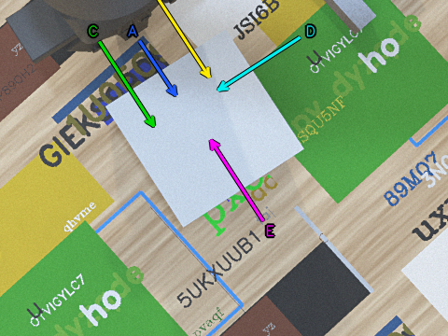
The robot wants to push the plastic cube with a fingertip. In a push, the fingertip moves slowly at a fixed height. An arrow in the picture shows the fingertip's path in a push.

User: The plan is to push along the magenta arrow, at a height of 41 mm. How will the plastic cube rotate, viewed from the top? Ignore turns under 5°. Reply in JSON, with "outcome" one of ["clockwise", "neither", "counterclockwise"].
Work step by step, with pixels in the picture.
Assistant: The push goes from [262, 220] to [211, 141].
In the picture, it goes mostly up.
The center of mass is at [202, 132].
The push's line passes through the center of mass.
Pushing up, through the center of mass, slides it with almost no turn.
Answer: {"outcome": "neither"}
